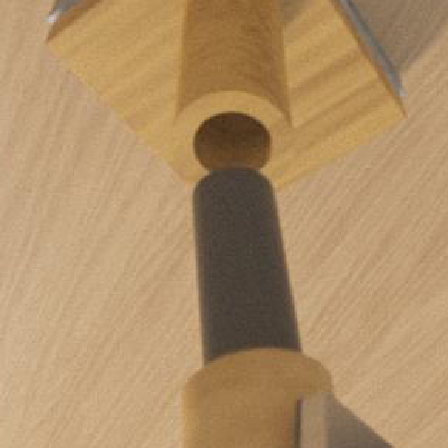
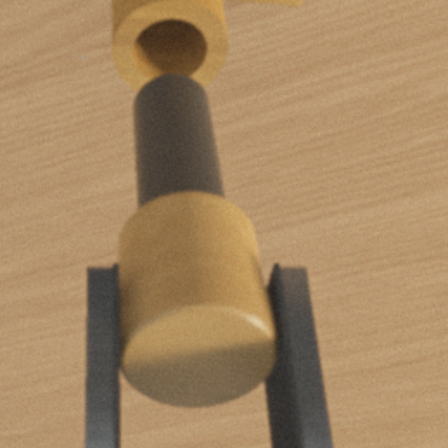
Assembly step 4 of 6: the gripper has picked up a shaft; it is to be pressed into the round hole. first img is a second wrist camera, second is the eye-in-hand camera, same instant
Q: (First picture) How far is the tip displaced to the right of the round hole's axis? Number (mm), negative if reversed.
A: 0.0
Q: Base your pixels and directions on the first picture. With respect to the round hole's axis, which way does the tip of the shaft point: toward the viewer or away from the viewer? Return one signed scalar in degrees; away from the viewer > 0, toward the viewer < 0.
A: -5
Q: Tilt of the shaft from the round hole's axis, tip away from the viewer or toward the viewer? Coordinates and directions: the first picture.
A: Toward
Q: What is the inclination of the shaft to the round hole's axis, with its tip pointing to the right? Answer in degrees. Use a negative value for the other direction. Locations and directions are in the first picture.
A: -5
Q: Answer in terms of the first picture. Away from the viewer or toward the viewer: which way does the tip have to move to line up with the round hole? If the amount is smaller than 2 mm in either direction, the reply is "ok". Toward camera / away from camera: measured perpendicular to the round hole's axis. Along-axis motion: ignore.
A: ok
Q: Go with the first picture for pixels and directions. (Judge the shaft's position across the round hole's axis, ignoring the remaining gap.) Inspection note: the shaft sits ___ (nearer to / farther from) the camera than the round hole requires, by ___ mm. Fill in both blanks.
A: Nearer to, 0.9 mm
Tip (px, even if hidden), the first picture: (232, 192)
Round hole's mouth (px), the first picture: (232, 146)
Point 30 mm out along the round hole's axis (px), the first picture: (233, 254)
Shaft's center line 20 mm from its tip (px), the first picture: (243, 280)
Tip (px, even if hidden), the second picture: (170, 103)
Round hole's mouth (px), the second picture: (169, 51)
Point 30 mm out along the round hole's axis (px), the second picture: (178, 154)
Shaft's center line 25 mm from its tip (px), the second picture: (179, 184)
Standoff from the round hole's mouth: 15.2 mm
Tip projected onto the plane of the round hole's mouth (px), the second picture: (166, 54)
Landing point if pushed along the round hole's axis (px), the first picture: (232, 142)
